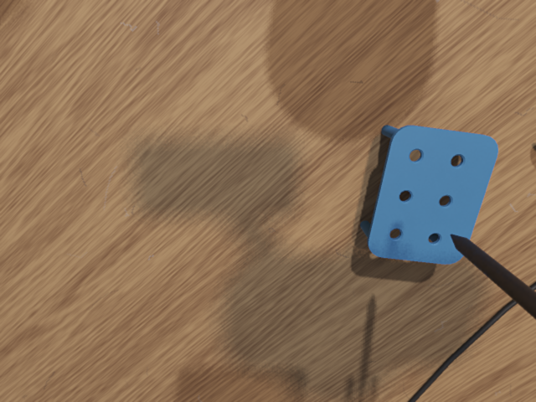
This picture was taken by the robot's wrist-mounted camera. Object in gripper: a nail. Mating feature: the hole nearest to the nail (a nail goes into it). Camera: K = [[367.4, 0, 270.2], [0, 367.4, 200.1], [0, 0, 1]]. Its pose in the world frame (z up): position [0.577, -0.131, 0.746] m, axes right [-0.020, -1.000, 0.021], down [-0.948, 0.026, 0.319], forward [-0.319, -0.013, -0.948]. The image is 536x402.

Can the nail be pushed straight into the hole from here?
Yes. It's lined up and straight, so slide it straight in.
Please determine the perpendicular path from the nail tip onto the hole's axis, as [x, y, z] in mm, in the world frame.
[0.0, 0.0, 0.0]
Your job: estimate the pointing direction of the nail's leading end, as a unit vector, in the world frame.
[0.00, 0.00, -1.00]
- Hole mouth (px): (405, 196)
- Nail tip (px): (451, 234)
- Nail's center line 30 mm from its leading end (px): (509, 283)
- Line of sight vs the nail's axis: 36°
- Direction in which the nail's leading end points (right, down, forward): [-0.02, -0.32, 0.95]
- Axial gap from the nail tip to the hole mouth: 40.3 mm
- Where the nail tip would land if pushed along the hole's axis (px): (405, 196)
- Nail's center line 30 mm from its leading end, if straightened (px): (509, 283)
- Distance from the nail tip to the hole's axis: 0.0 mm
